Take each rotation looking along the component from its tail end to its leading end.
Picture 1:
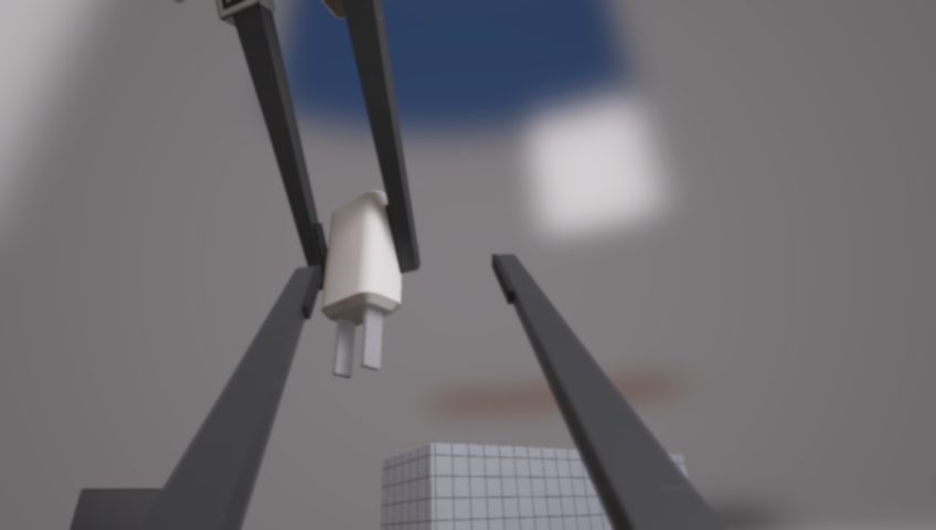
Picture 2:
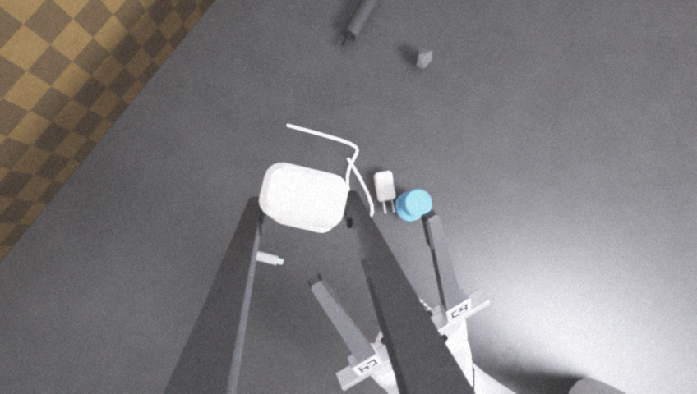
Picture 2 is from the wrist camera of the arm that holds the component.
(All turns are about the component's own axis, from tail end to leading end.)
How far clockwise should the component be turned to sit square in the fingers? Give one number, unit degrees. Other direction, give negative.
-17.0
